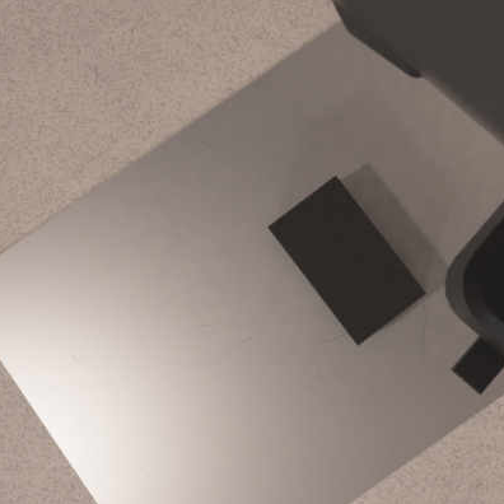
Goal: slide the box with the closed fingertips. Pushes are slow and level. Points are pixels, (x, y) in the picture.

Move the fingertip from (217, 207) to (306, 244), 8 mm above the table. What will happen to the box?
It slides along with almost no turn.

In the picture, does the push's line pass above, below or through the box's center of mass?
Through it
